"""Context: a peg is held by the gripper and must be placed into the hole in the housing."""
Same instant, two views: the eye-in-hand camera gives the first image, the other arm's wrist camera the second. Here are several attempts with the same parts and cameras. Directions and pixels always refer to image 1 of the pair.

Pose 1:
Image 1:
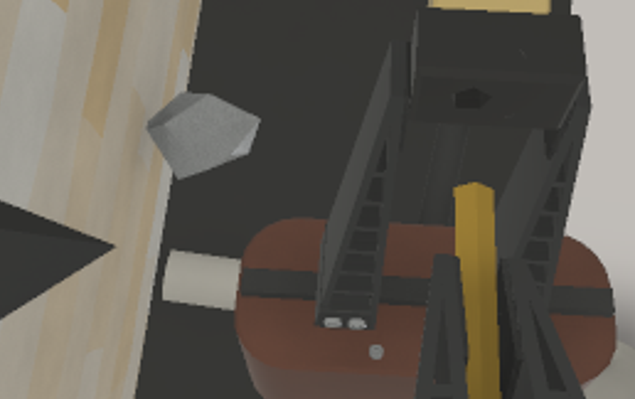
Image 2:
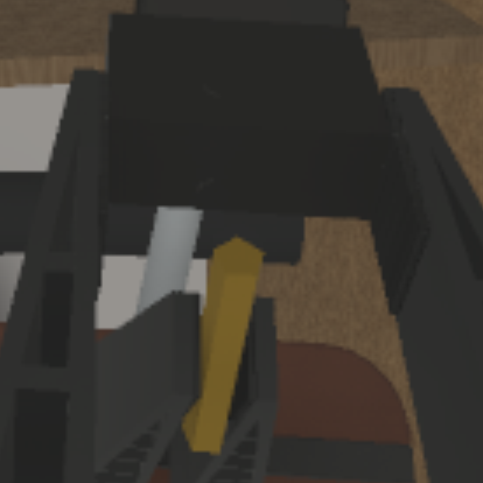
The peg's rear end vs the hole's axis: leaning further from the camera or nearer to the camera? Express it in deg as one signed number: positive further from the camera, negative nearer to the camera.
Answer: 0
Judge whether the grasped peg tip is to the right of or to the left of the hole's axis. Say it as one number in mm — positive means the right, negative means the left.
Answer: 0.0
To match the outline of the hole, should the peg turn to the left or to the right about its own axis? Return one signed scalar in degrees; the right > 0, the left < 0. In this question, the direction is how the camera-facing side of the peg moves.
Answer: 0
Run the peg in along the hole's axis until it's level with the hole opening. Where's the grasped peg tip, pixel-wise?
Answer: (470, 99)

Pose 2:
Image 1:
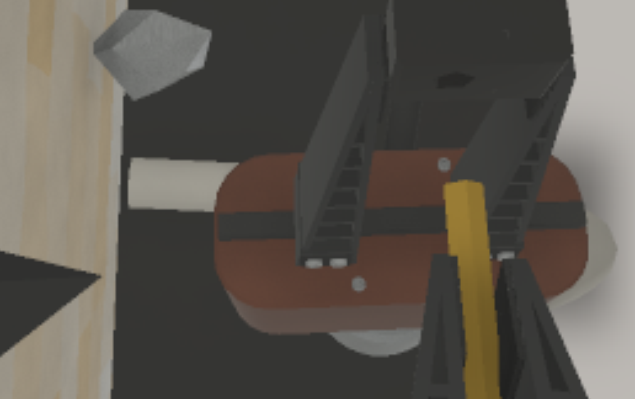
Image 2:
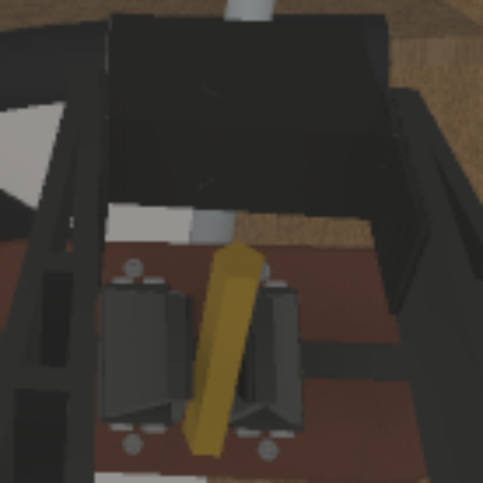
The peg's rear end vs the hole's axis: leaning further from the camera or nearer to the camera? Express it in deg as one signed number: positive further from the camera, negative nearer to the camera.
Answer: 0
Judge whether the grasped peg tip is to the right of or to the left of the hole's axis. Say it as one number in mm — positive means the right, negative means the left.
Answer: -0.1
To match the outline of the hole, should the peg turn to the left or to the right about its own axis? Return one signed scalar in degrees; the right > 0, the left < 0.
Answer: 0
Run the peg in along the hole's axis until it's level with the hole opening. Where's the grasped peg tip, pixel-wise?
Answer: (452, 81)

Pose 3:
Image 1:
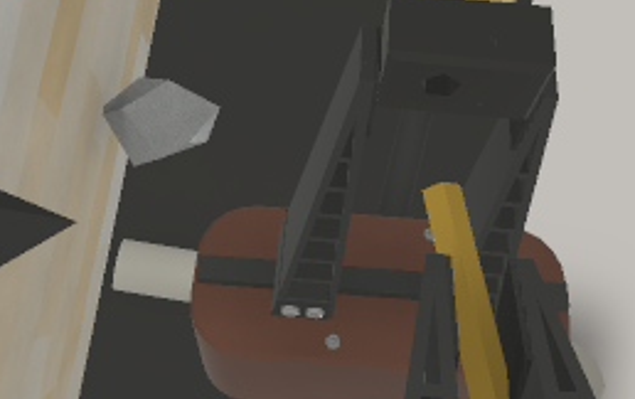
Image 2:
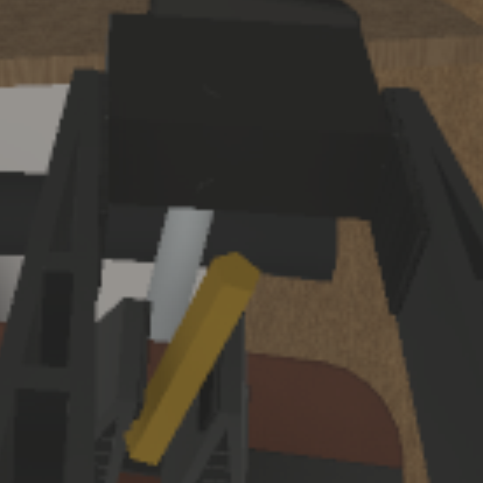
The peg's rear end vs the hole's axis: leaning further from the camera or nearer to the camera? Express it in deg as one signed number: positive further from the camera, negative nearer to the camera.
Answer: +4
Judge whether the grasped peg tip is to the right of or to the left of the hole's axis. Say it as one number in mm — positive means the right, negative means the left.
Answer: -0.1
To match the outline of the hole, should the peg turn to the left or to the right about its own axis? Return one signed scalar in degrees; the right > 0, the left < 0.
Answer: +4
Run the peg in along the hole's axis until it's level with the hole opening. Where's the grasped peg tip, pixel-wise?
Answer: (440, 86)
